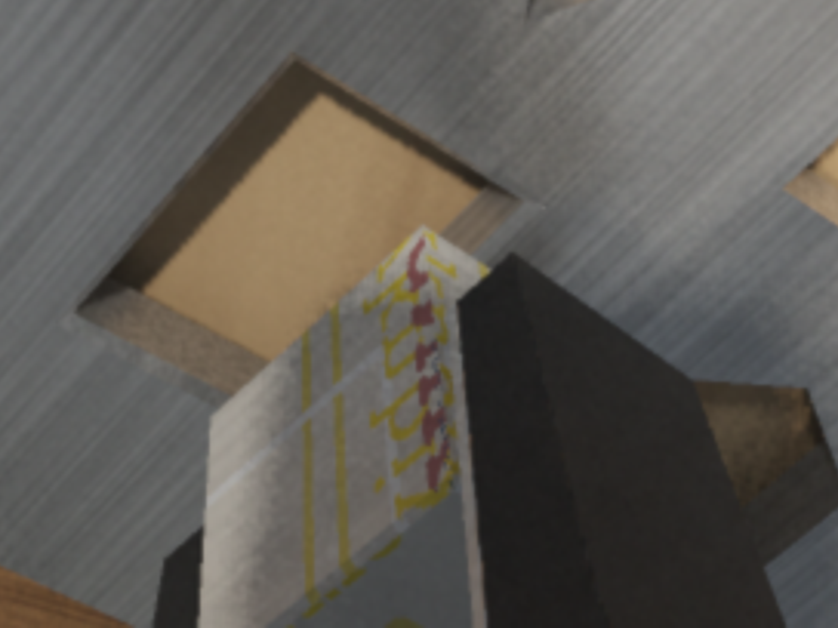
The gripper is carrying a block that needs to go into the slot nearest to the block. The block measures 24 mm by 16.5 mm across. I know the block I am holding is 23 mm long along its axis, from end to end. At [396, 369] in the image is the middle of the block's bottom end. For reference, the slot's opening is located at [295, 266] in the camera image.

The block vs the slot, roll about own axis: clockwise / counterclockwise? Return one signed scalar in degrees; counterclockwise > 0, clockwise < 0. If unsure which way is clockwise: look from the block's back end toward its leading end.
-3.5

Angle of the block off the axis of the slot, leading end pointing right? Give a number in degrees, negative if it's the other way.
-1.1

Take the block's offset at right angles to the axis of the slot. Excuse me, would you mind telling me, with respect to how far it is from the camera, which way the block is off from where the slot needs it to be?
Too far from the camera

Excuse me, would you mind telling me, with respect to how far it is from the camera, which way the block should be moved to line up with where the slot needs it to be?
Nearer the camera

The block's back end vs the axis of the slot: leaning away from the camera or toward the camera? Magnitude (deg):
away, 1.4 deg

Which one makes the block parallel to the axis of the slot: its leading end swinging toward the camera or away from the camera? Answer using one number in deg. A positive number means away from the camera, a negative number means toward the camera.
+1.4
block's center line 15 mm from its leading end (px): [411, 538]
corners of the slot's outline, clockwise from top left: [294, 66], [526, 209], [296, 438], [70, 321]
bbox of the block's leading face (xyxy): [221, 228, 574, 494]
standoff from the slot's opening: 0.0038 m
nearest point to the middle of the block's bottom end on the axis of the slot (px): [294, 301]
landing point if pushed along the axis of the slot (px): [394, 333]
